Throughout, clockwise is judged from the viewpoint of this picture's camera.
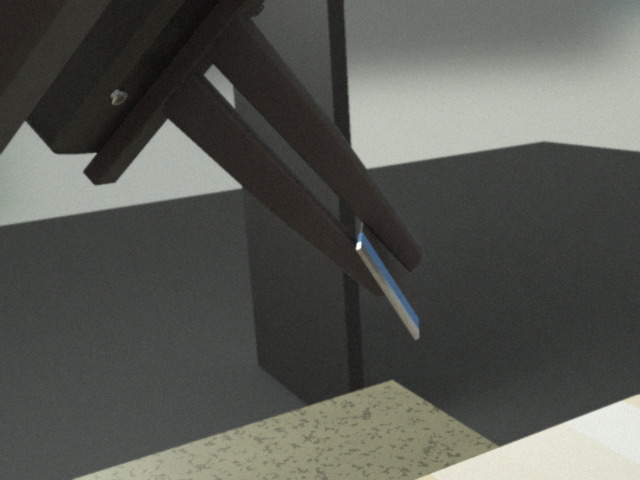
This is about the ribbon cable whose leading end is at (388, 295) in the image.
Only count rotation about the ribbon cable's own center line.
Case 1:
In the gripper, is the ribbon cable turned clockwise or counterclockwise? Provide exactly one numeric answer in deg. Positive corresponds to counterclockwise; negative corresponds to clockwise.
-16

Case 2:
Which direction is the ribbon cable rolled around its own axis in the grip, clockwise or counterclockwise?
Clockwise
